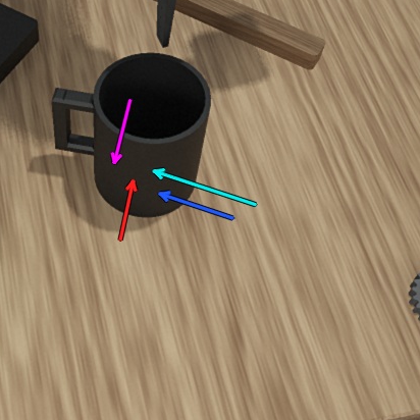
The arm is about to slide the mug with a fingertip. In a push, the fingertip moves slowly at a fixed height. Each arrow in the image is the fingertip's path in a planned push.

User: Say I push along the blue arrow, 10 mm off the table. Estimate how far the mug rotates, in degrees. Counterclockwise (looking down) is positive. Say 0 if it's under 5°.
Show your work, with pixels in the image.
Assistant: The push goes from (232, 218) to (160, 193).
In the image, it goes mostly left.
The center of mass is at (138, 141). Projected to the push's height, it's at (137, 164).
The push's line passes below the center of mass.
Pushing left, below the center of mass, turns it clockwise.
Answer: -12
